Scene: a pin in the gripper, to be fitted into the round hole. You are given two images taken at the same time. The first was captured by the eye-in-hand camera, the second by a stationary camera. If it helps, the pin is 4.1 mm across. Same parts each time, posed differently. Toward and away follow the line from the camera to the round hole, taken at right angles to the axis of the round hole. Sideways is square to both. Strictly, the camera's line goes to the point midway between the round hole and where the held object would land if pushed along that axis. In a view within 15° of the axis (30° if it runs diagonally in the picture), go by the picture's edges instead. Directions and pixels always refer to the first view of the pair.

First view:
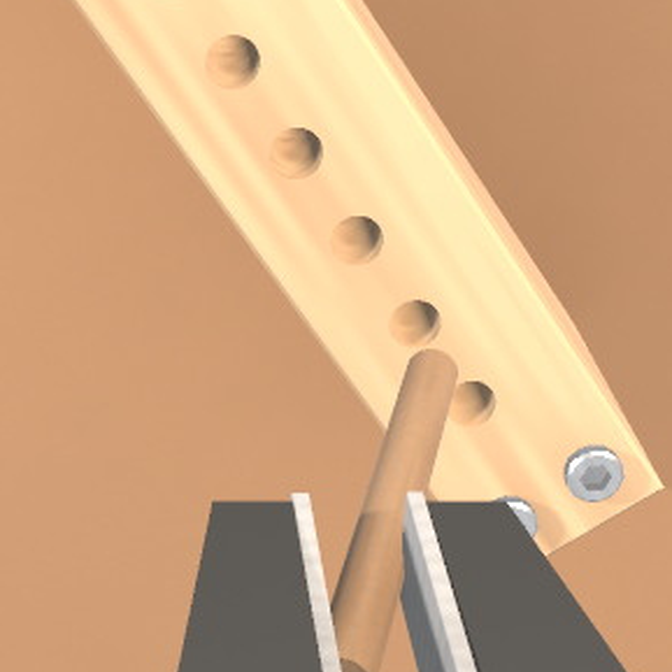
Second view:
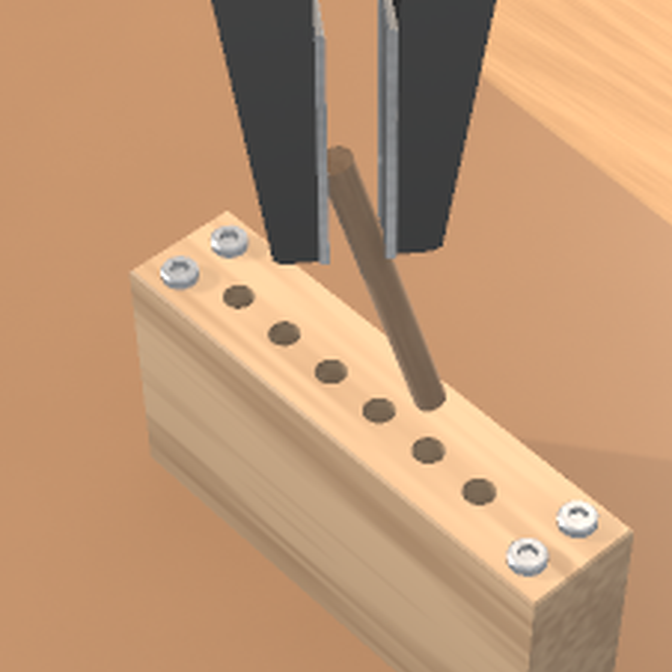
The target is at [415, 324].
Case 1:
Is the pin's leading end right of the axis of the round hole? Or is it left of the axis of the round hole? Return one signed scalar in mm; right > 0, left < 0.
0.0
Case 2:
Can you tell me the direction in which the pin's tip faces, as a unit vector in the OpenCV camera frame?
[0.24, -0.47, 0.85]

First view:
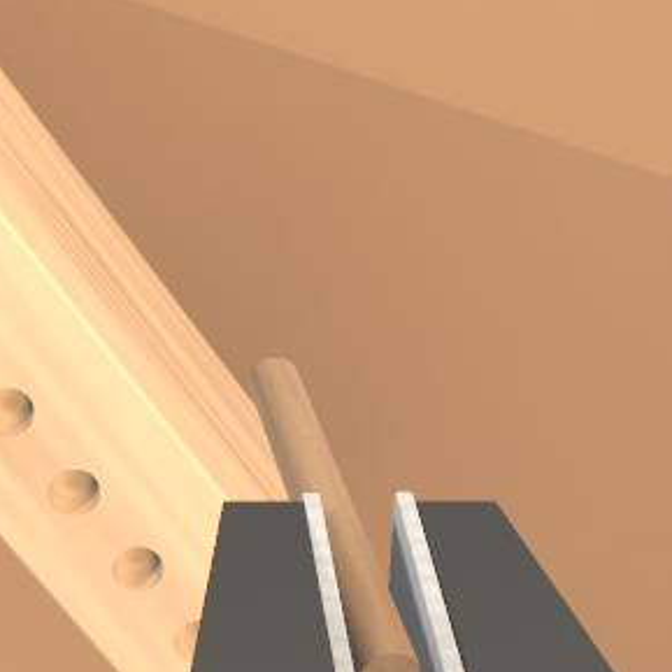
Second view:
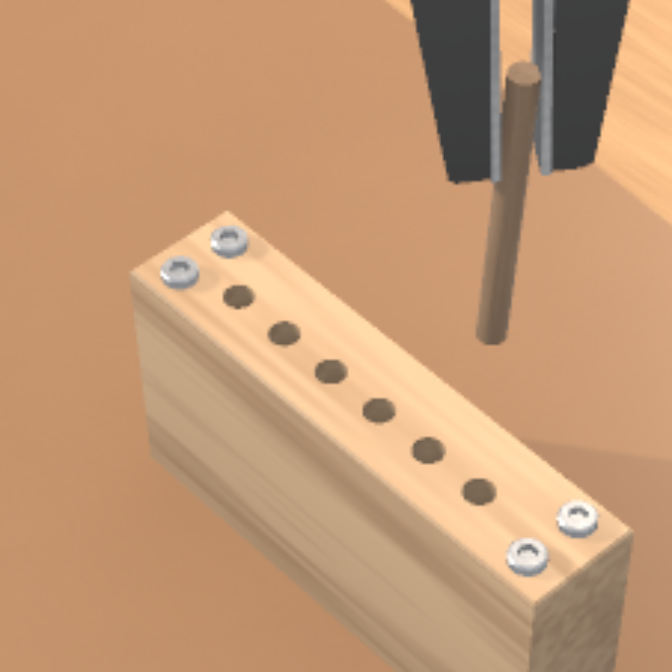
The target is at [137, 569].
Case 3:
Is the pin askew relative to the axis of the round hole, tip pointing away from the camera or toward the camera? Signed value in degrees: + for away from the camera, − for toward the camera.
-1
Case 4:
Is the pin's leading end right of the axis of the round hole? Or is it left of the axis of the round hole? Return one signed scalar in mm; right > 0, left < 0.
13.6
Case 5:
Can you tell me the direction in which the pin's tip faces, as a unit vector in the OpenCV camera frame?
[-0.12, -0.44, 0.89]

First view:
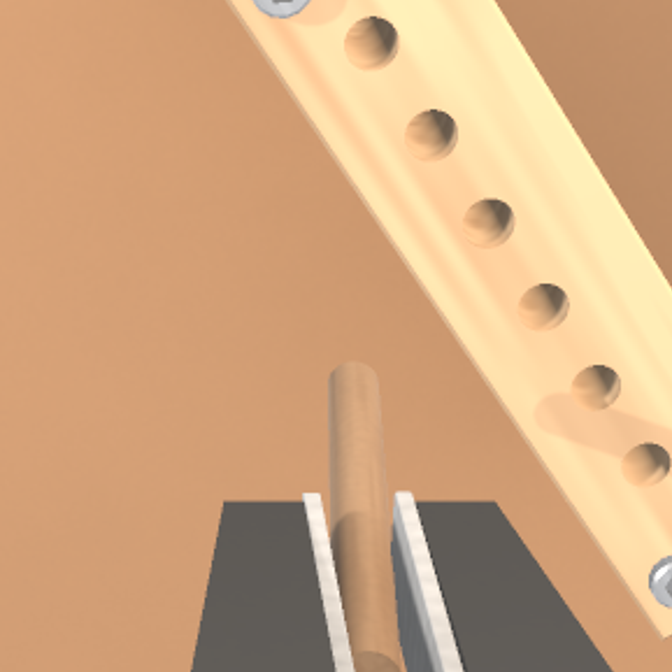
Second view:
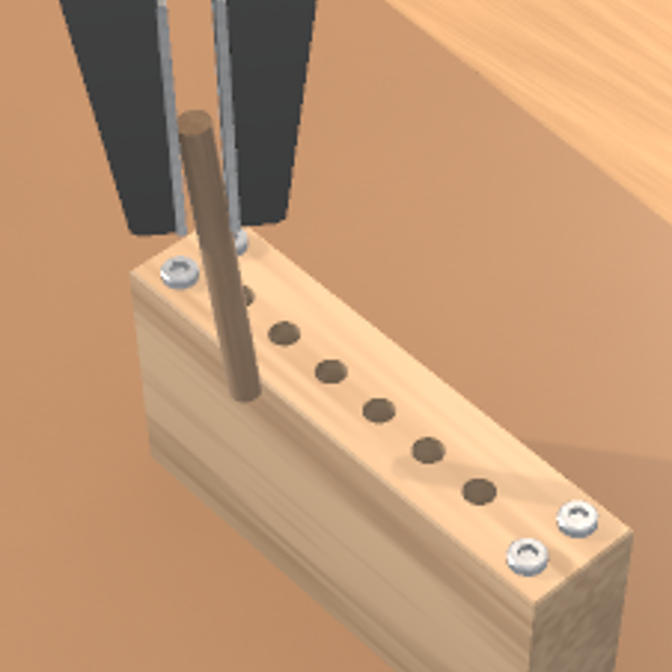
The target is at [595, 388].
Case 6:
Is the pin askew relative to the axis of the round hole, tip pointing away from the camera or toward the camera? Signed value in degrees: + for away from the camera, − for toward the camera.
2
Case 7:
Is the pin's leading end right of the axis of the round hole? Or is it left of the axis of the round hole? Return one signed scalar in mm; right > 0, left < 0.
-18.3
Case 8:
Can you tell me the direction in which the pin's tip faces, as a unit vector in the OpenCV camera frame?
[0.06, -0.43, 0.90]

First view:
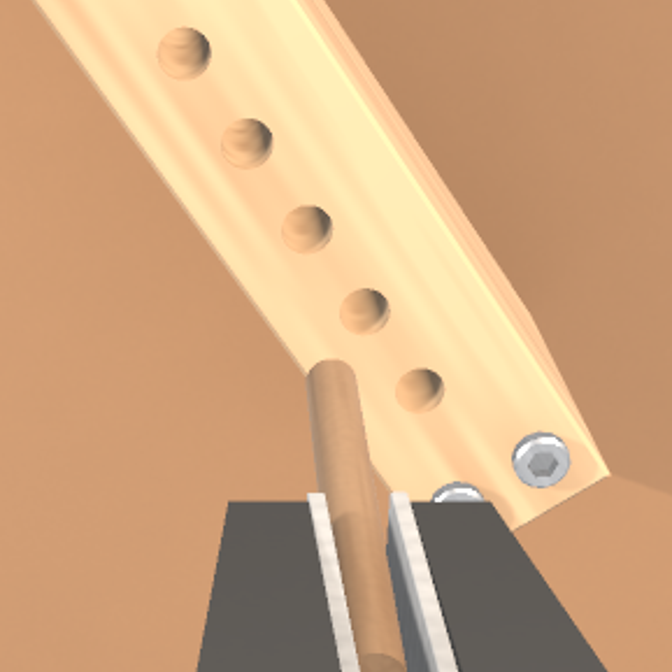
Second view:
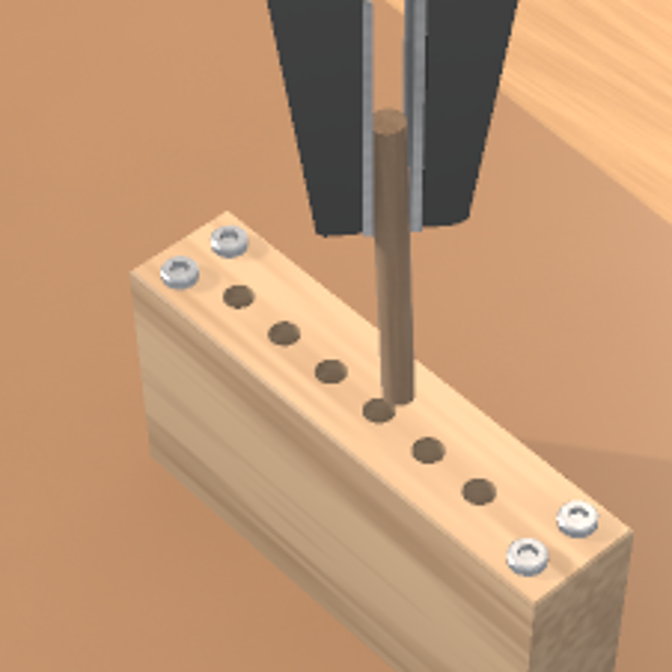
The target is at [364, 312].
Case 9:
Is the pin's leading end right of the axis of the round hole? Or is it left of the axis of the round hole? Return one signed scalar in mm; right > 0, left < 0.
-4.1
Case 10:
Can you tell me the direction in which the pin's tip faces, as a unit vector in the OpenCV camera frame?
[0.01, -0.44, 0.90]

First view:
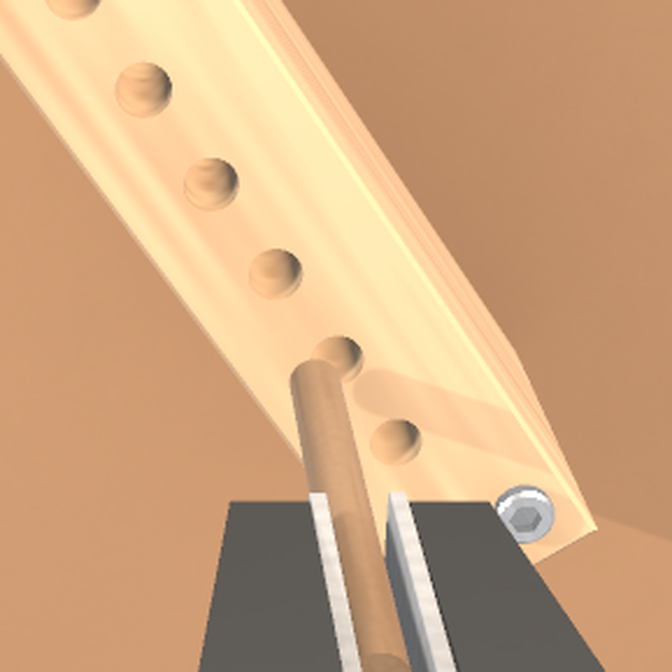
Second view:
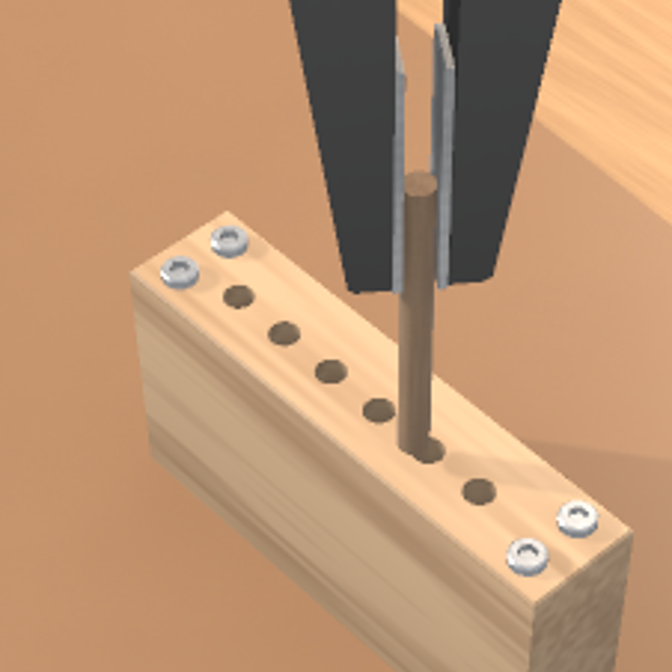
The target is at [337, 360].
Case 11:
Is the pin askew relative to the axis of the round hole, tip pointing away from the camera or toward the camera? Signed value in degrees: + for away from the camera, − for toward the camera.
0
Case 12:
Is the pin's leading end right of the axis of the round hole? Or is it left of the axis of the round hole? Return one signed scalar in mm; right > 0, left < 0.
-2.1
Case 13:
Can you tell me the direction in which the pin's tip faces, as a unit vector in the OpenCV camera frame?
[-0.02, -0.44, 0.90]
